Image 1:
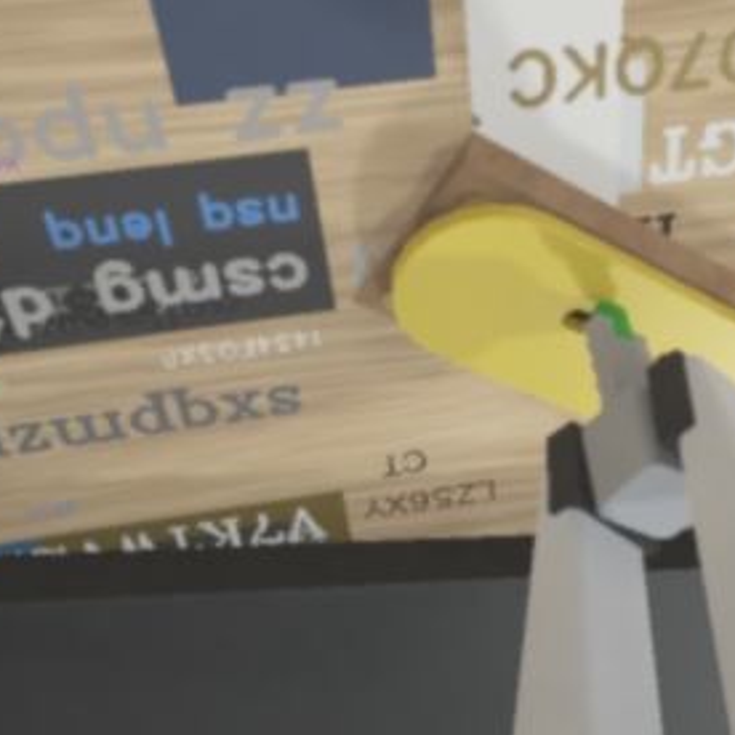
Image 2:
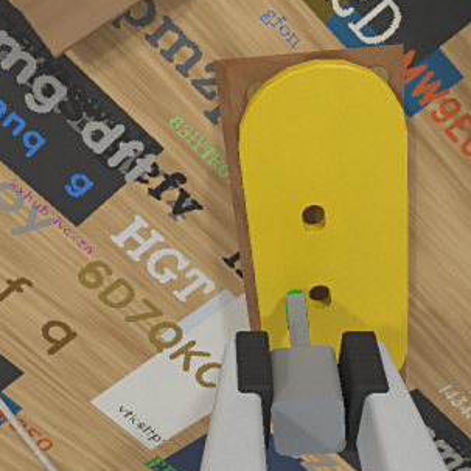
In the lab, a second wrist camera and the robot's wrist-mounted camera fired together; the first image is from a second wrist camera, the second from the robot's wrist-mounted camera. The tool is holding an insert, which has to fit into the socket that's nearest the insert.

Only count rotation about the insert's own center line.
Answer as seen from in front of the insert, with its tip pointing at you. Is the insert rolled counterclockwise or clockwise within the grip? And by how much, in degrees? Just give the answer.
Clockwise, 7 degrees
